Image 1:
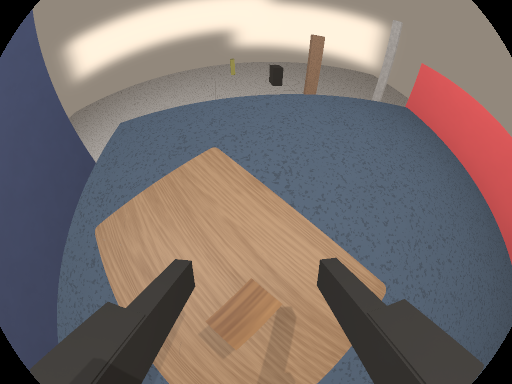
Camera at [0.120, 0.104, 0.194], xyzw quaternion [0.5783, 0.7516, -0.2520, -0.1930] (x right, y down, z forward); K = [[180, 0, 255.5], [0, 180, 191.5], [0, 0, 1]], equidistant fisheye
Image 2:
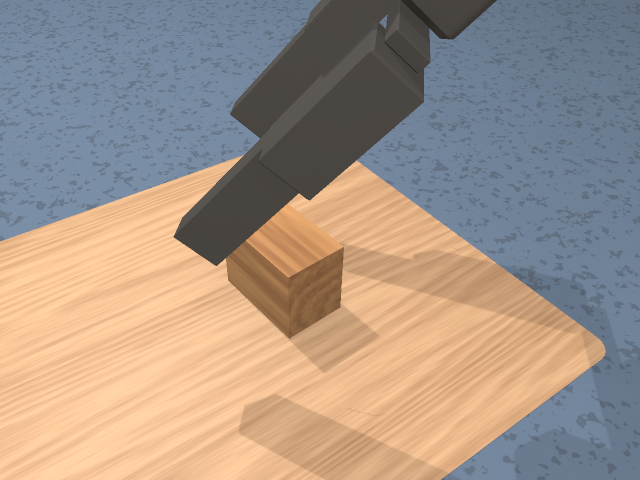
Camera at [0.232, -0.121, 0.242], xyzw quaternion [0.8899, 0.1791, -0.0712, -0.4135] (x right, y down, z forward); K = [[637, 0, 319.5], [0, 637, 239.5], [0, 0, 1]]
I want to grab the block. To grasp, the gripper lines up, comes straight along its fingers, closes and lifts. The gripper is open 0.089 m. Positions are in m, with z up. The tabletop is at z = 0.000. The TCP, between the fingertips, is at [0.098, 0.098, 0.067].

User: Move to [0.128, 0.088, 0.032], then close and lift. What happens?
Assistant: It's held firmly, and lifts cleanly.

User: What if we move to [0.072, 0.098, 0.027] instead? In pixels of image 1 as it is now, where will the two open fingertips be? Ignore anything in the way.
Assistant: [216, 256] and [308, 255]

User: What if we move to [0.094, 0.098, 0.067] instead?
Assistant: [196, 267] and [318, 266]

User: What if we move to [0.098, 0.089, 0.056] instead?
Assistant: [188, 272] and [302, 273]

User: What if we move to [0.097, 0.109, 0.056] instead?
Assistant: [212, 279] and [327, 275]
